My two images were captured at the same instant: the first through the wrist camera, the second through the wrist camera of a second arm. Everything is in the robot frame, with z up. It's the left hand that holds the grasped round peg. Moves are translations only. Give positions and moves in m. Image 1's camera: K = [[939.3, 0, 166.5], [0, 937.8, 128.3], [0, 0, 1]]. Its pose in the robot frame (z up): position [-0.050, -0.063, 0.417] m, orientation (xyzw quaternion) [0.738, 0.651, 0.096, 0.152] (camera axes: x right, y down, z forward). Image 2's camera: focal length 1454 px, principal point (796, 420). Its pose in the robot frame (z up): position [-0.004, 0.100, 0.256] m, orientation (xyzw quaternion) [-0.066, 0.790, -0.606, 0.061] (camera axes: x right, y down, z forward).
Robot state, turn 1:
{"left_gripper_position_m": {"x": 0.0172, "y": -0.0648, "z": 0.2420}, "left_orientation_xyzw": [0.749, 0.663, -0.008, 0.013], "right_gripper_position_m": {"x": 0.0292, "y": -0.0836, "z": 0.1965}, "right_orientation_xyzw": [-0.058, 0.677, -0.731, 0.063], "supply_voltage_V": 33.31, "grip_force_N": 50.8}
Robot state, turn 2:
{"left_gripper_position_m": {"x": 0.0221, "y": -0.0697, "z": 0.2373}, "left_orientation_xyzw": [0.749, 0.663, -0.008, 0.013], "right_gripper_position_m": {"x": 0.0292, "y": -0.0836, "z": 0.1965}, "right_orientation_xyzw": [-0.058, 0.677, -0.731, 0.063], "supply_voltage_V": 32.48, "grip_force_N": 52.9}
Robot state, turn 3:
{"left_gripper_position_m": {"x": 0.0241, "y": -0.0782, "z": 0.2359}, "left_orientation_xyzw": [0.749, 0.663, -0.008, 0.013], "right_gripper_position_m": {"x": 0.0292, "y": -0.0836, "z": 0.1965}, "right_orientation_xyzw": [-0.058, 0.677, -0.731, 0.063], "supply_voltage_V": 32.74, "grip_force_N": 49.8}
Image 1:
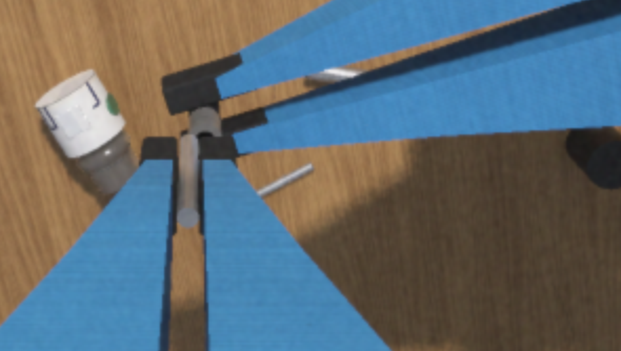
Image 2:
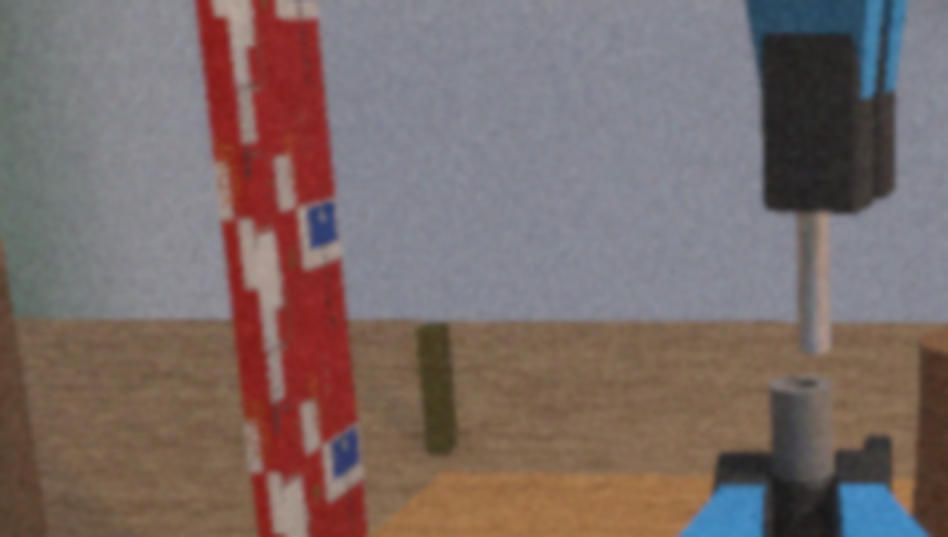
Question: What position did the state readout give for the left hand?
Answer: {"x": 0.0241, "y": -0.0782, "z": 0.2359}
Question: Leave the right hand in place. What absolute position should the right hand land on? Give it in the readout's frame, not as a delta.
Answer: {"x": 0.0292, "y": -0.0836, "z": 0.1965}
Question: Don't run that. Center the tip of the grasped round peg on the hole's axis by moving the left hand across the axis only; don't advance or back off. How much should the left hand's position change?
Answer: {"x": 0.0012, "y": 0.0036, "z": -0.0001}
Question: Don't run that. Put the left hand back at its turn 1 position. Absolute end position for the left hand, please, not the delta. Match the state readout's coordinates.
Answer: {"x": 0.0172, "y": -0.0648, "z": 0.2420}
